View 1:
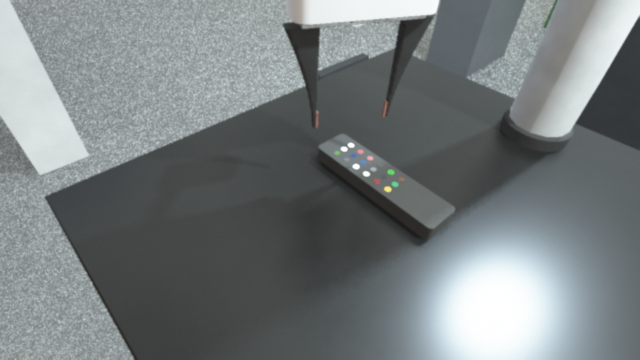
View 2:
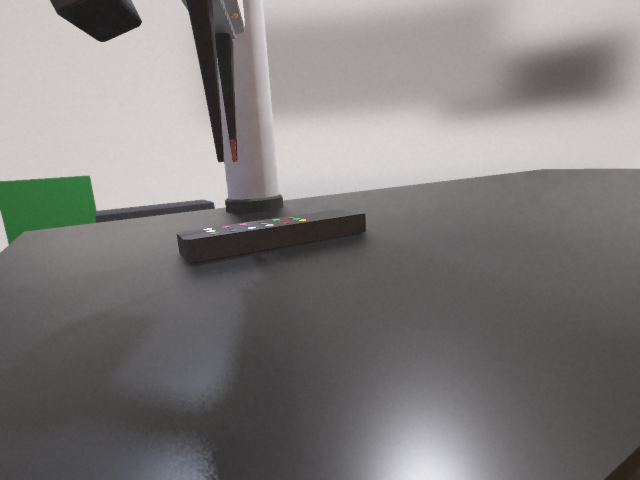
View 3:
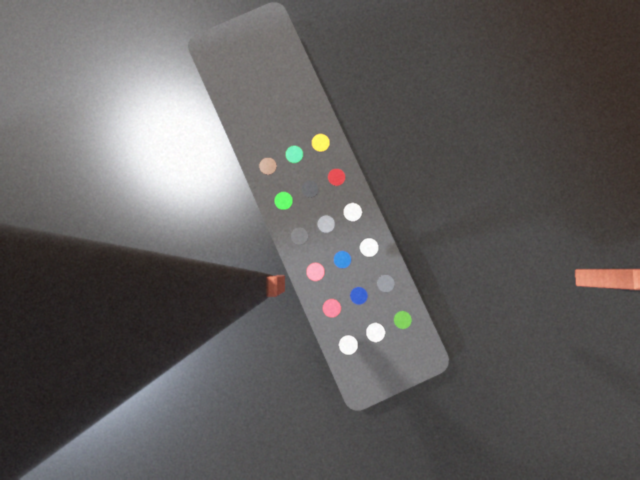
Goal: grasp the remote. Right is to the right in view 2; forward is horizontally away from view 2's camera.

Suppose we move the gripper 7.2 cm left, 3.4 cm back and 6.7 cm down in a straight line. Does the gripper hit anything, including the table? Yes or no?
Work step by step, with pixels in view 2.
Path of the gripper's tip: (229, 161) to (132, 259)
Height above the table: 7.4 cm to 0.7 cm
Nothing is in the way.
Answer: No
